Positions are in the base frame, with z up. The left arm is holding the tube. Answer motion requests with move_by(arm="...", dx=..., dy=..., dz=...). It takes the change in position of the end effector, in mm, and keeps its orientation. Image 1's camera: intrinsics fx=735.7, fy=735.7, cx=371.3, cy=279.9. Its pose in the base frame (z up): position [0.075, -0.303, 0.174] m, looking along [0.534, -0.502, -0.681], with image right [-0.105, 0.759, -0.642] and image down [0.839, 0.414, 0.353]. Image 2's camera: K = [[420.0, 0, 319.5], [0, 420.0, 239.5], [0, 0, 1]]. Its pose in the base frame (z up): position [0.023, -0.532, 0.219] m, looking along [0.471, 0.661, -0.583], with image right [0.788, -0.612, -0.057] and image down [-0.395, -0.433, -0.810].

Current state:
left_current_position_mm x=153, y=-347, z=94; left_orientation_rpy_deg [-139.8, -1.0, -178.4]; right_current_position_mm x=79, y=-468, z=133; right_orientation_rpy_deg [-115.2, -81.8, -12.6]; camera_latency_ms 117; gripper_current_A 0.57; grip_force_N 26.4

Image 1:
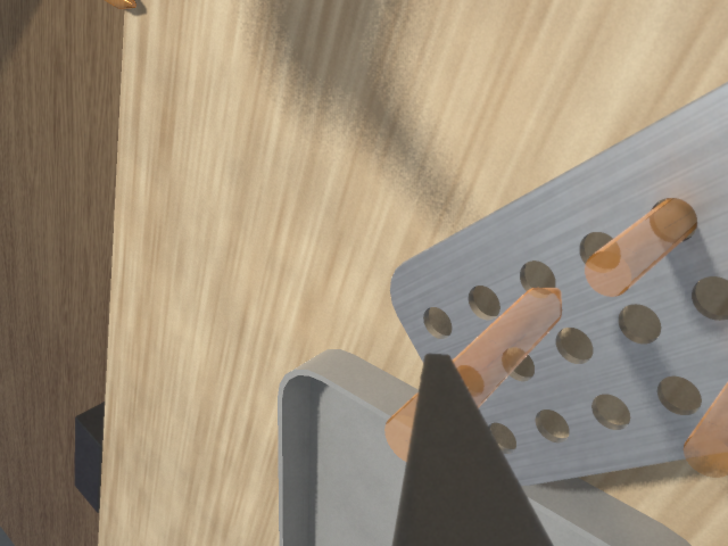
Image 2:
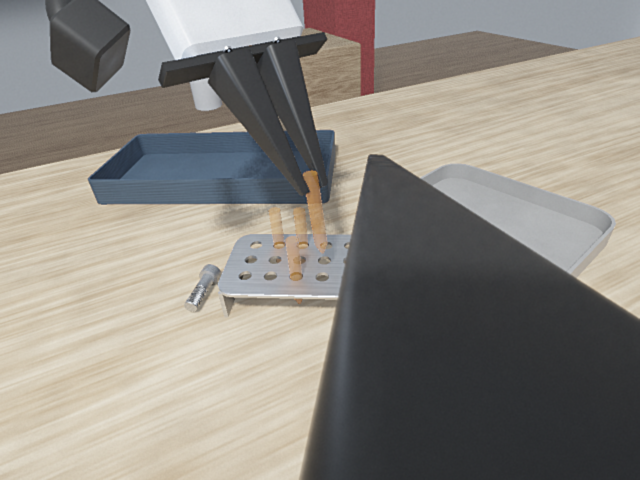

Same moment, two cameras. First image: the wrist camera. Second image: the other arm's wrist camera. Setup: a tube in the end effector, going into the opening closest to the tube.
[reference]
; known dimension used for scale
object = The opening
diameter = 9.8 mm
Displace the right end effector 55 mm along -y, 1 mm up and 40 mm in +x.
move_by(arm="right", dx=40, dy=-55, dz=1)

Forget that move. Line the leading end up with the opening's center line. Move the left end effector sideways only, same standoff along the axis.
move_by(arm="left", dx=-2, dy=0, dz=0)
